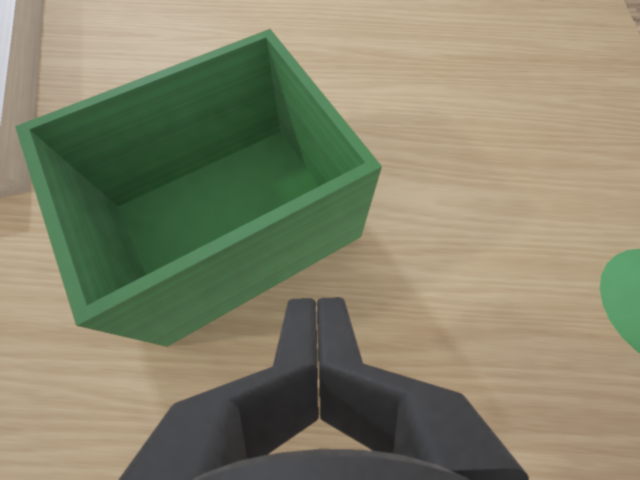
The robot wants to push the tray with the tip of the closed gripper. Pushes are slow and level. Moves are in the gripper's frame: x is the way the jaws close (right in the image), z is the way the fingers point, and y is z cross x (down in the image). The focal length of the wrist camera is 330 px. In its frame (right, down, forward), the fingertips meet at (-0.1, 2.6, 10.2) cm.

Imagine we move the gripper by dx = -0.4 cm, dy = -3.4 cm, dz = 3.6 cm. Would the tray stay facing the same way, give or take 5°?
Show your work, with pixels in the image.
The push goes from (316, 324) to (301, 188).
In the image, it goes mostly up.
The center of mass is at (221, 197). Projected to the push's height, it's at (206, 169).
The push's line passes right of the center of mass.
Pushing up, right of the center of mass, turns it counterclockwise.
Answer: No

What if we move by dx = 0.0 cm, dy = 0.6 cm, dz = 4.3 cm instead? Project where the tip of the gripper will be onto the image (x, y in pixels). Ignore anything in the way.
(315, 272)

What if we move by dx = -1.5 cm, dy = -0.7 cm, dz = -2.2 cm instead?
(255, 359)

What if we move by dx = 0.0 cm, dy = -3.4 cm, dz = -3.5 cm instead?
(316, 293)
